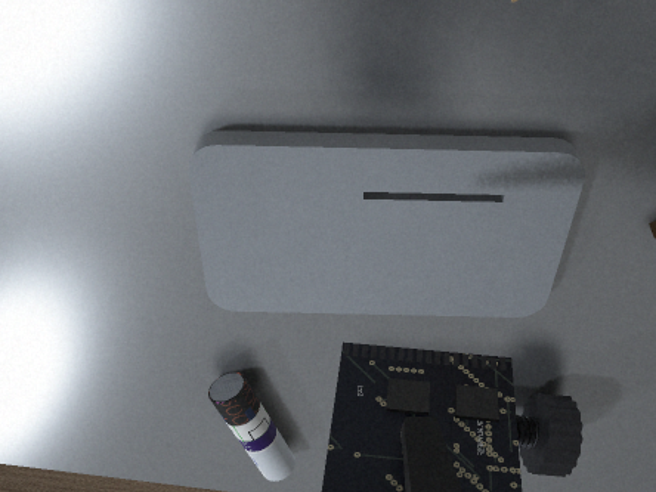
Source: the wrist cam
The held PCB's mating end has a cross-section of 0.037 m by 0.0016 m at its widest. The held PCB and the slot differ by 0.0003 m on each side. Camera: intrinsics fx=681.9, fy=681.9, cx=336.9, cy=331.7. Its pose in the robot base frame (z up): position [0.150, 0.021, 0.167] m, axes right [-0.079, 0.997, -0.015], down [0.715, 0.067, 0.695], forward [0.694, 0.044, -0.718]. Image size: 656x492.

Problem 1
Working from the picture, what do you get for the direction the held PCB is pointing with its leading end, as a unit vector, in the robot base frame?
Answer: [-0.07, 0.09, -0.99]

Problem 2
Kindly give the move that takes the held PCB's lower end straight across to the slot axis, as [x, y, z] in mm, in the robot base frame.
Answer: [-7.1, 4.9, 0.0]

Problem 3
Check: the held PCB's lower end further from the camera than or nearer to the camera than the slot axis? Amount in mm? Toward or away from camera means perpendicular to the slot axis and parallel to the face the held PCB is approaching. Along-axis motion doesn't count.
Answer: 5.5 mm further

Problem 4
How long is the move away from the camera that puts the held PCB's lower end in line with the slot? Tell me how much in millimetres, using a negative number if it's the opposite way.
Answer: -5.5

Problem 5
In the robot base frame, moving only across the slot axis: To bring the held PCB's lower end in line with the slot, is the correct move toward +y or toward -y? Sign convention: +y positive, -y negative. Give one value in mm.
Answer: 4.9

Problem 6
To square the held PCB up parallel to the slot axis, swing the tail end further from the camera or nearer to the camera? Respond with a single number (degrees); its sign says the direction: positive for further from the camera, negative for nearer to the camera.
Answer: -2.2

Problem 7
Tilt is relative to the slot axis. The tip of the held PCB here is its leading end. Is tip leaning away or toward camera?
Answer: toward

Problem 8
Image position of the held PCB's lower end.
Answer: [426, 351]

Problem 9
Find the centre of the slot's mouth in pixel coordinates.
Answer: [433, 197]

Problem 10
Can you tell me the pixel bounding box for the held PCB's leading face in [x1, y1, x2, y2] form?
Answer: [342, 341, 511, 361]

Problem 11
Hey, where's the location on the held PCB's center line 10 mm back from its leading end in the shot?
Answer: [424, 387]

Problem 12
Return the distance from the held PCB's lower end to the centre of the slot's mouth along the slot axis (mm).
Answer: 51.6

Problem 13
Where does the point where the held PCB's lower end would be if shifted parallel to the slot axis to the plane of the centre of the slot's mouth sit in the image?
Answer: [411, 217]
